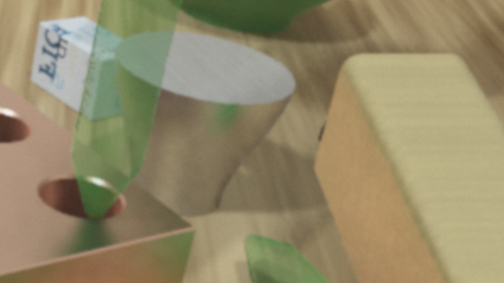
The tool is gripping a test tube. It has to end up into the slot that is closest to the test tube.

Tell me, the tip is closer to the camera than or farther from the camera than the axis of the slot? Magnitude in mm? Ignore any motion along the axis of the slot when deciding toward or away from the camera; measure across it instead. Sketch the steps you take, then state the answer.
Tip at (94, 213), slot at (81, 196)
Gap along the axis ≈ 0.2 mm
Pushed straight in, it lands at (94, 214)
Its miss has a component of 15.1 px closer to the camera
Scale that way ≈ 2.55 px/mm
Offset = 15.1 / 2.55 = 5.9 mm
Answer: closer, 5.9 mm
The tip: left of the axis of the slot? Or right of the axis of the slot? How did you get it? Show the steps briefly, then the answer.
Tip at (94, 213), slot at (81, 196)
Gap along the axis ≈ 0.2 mm
Pushed straight in, it lands at (94, 214)
Its miss has a component of 16.0 px right
Scale that way ≈ 5.35 px/mm
Offset = 16.0 / 5.35 = 3.0 mm
Answer: right
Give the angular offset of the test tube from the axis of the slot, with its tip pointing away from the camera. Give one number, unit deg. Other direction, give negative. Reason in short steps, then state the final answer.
If it were straight, the test tube would be seen about 61° from end-on
It's seen about 62° from end-on
Its tail end leans 62 - 61 = 1° farther from the camera, so its tip points closer to the camera
Answer: -1
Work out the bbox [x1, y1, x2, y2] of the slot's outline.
[40, 175, 122, 217]
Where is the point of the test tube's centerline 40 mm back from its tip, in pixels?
(138, 11)
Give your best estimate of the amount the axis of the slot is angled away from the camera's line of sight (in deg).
62°
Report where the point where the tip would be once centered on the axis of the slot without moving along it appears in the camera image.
(81, 195)
